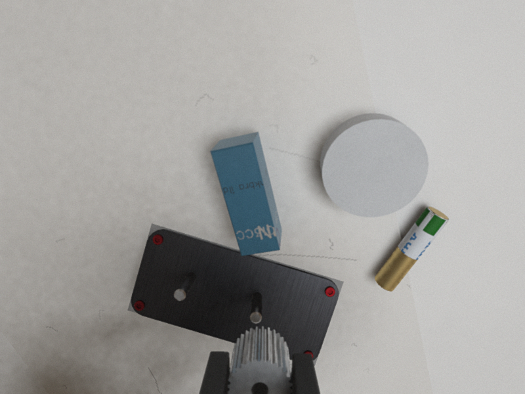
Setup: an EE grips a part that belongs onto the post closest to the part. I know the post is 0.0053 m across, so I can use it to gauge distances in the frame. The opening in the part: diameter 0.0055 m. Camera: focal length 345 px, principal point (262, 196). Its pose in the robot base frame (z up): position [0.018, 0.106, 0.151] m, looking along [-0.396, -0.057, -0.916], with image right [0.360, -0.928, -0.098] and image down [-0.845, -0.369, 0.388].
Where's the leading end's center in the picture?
(260, 353)
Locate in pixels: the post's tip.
(255, 318)
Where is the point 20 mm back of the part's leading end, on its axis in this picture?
(260, 387)
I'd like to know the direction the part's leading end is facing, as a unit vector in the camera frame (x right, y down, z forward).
[0.01, -0.10, 0.99]
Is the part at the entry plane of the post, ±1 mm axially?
no
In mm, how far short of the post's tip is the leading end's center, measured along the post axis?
22.9 mm
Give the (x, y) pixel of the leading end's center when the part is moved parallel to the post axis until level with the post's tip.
(261, 324)
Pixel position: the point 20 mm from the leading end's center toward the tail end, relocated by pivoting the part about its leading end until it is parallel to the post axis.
(260, 387)
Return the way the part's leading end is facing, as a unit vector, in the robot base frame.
[-0.30, -0.03, -0.95]
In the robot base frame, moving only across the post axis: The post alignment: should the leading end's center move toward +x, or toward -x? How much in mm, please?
+x, 1.6 mm
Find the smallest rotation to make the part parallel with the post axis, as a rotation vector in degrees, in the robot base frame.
[0, 0, 0]
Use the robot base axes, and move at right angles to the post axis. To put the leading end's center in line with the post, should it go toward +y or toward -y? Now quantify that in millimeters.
+y, 3.4 mm
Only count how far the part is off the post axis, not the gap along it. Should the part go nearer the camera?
Yes
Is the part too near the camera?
No
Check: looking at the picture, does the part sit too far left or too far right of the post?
Too far right
